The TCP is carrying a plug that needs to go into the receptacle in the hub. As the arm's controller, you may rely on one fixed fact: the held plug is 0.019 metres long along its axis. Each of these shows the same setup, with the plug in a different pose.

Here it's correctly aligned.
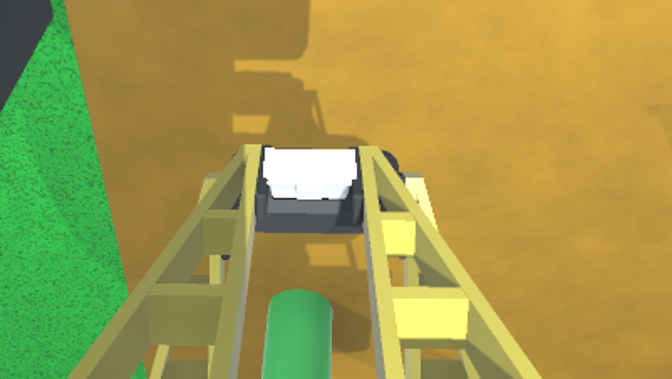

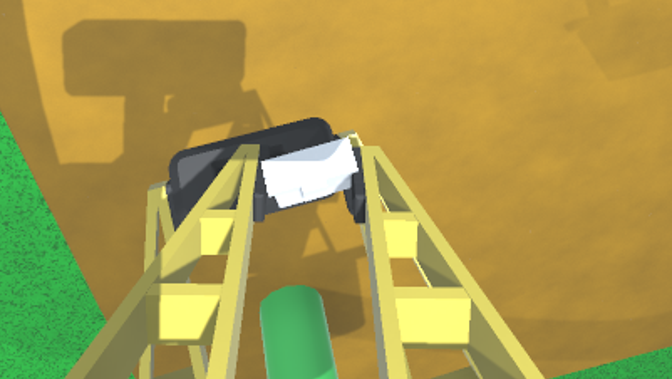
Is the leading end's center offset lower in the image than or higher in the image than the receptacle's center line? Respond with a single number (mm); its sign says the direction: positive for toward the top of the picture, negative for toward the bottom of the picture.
-4

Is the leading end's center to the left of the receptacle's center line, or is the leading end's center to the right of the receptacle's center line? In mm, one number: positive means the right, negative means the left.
13

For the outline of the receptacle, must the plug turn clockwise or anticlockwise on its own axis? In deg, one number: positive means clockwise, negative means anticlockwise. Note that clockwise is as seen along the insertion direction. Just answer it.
1

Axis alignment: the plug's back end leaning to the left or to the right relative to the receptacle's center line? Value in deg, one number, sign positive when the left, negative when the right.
2

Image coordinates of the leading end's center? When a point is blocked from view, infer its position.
(312, 184)

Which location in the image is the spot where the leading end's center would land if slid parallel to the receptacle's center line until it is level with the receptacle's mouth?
(312, 185)

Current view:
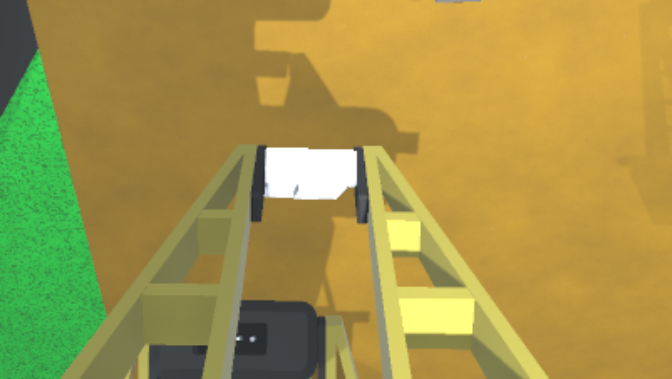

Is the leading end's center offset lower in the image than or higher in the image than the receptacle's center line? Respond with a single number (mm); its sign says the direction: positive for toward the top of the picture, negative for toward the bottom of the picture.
28

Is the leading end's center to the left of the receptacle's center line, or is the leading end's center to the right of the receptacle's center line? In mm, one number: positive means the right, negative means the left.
15

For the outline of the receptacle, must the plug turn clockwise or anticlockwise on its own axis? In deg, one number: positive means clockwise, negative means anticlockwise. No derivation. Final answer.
0

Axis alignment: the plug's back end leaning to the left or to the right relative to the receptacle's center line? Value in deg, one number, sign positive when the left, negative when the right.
-6

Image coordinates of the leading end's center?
(301, 184)

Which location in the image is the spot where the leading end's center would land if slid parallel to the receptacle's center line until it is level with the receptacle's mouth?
(301, 200)

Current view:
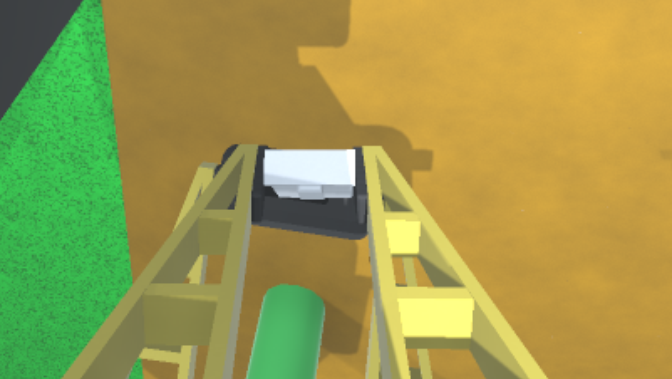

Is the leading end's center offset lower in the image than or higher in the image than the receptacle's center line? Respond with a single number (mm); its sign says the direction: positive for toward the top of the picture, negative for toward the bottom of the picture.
-1

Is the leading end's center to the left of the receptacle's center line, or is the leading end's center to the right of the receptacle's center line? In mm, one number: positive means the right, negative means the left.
5

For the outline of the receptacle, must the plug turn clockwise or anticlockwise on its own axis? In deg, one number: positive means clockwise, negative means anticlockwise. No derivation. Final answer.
7

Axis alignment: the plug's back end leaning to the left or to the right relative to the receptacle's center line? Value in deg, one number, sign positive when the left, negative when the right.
4

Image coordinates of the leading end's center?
(315, 183)

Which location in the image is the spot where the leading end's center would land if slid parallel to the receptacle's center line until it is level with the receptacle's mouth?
(315, 191)

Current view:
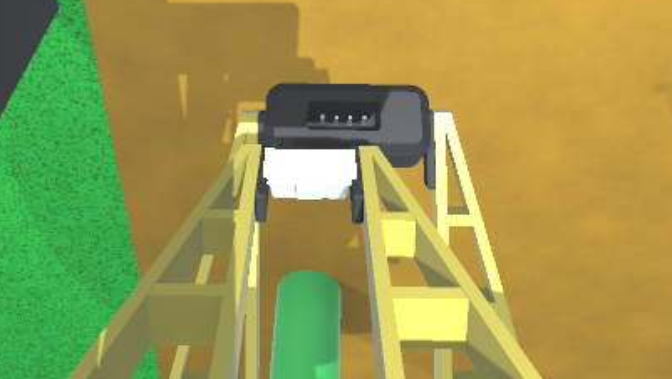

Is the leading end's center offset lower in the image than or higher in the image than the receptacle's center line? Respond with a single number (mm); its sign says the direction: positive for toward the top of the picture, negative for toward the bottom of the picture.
-14

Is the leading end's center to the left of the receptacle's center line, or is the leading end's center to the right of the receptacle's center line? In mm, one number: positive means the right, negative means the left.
-7

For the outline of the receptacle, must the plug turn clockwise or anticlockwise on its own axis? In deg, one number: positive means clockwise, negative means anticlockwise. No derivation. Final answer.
0

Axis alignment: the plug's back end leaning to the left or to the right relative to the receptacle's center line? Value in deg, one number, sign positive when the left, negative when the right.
0

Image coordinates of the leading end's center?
(309, 183)

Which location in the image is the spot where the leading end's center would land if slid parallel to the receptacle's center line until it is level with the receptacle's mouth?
(309, 184)

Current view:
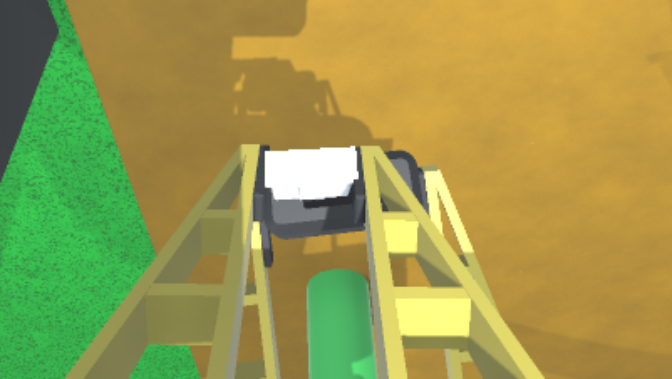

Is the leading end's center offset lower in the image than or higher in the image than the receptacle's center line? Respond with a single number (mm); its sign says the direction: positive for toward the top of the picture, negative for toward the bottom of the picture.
0

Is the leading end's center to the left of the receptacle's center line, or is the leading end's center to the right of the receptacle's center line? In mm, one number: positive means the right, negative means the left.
-5

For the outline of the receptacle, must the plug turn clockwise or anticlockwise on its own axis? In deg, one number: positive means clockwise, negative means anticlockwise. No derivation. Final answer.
-3

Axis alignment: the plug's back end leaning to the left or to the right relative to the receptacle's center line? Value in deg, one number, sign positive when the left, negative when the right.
-3

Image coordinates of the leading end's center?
(310, 183)

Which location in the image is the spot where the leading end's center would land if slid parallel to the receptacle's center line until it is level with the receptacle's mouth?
(313, 192)

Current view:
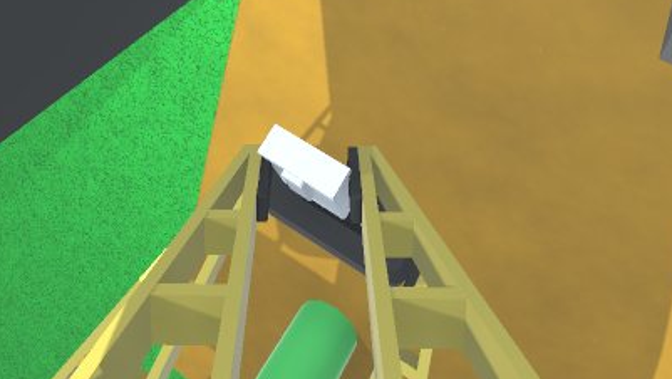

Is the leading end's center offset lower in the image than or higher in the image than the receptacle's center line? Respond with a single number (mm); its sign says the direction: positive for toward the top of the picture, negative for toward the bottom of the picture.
2

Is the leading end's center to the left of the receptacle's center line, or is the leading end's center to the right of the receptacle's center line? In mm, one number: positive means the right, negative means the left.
-4

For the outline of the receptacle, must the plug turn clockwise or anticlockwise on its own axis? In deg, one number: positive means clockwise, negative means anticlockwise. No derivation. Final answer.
-2

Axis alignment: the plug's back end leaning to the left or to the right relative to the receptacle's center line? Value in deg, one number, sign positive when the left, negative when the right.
7

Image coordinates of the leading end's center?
(320, 188)

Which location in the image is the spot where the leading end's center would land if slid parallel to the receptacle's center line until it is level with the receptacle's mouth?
(320, 191)

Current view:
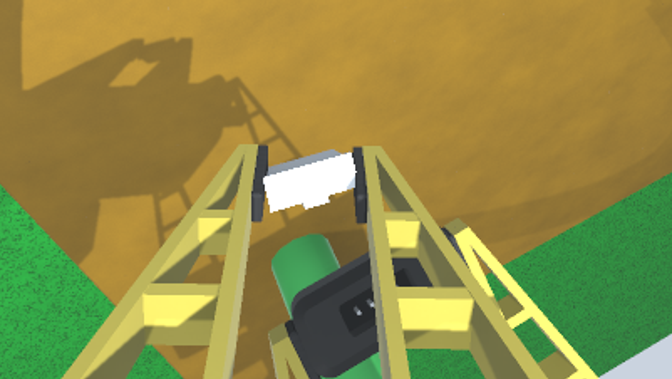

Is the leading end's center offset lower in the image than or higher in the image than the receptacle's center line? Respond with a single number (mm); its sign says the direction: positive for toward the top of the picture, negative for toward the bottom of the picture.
24

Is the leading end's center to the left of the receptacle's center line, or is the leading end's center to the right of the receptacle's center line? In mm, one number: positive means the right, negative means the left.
-15

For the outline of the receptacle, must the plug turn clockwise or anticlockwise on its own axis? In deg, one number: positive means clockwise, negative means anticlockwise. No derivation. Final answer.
-12

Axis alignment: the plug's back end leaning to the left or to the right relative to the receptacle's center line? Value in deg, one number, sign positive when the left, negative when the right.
-3

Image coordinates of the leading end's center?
(302, 171)

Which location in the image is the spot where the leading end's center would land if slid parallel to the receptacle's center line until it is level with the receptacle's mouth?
(302, 172)
